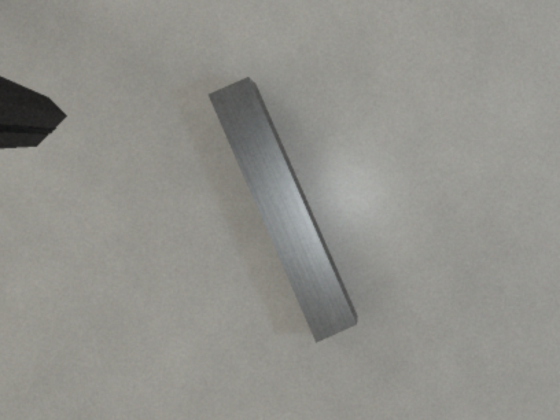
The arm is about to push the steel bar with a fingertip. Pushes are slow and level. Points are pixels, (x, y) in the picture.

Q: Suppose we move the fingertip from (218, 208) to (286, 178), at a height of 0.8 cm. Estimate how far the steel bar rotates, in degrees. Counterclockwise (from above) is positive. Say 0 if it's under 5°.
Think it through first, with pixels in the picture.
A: In the picture, it goes mostly right.
The center of mass is at (284, 208).
The push's line passes above the center of mass.
Pushing right, above the center of mass, turns it clockwise.
Answer: -21
